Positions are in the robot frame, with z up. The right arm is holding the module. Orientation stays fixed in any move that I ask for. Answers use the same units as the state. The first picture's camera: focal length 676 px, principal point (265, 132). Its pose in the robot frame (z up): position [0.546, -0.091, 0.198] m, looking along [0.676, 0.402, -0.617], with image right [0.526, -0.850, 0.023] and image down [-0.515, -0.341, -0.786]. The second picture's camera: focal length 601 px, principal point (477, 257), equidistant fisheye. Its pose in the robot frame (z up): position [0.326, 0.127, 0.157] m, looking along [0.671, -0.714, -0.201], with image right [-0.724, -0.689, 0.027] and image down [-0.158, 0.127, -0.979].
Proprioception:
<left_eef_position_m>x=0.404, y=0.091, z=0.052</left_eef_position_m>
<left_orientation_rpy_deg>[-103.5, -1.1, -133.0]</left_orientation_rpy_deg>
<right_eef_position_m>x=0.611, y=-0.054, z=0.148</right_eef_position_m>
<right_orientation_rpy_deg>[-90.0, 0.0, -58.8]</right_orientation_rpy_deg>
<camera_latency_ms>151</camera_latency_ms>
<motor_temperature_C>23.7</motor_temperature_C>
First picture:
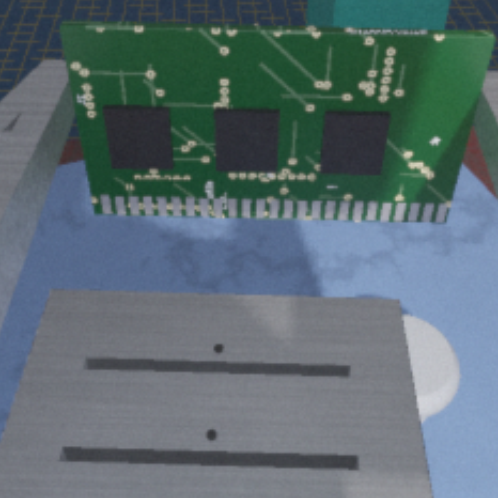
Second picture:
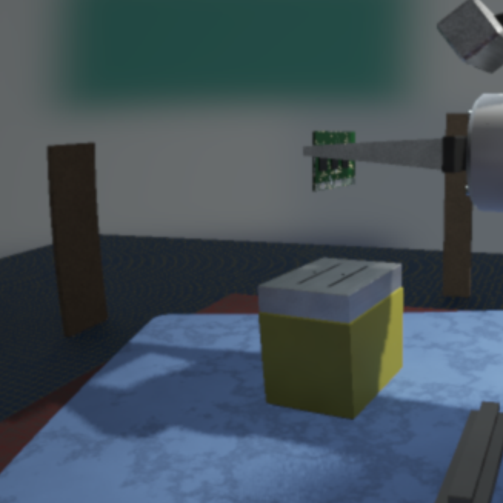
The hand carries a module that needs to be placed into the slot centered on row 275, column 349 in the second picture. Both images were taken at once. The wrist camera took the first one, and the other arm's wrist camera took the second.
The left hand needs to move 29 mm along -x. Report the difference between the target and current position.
x=-0.029, y=0.000, z=0.000
